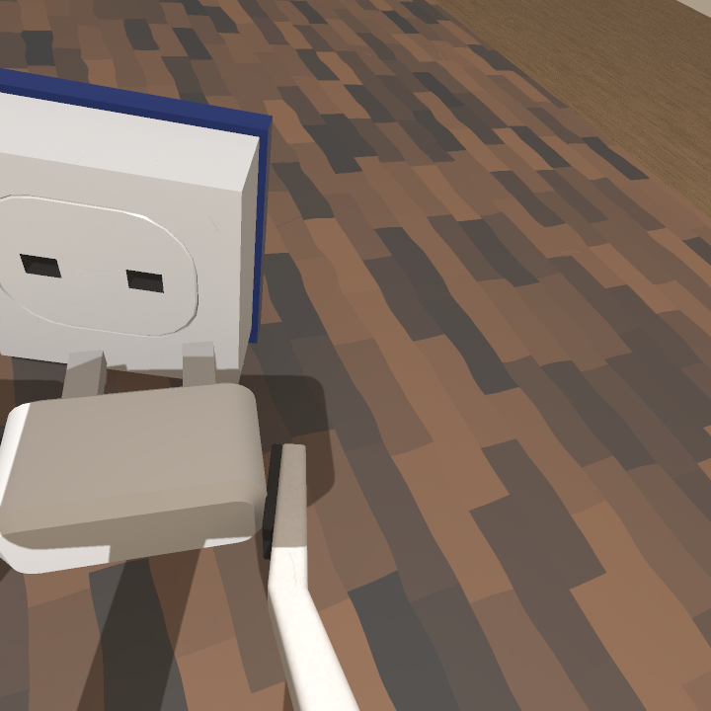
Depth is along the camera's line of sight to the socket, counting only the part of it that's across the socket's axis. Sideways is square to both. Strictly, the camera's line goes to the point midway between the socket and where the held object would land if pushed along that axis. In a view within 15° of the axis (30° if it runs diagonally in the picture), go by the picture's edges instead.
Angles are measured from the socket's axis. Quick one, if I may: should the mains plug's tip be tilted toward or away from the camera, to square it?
Toward
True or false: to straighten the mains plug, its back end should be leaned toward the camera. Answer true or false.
false
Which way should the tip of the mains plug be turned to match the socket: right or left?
Right
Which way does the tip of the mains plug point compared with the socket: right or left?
Left
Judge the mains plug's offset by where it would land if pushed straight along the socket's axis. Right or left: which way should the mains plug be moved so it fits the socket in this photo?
left
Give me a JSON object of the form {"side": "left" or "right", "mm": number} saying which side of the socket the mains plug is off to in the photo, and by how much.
{"side": "right", "mm": 16}
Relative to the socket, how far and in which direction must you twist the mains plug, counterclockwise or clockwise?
Twist it 4° clockwise.
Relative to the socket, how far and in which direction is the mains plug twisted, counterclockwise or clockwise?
It's twisted 4° counterclockwise.
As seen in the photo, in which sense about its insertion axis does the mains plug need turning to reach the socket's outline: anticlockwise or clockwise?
clockwise
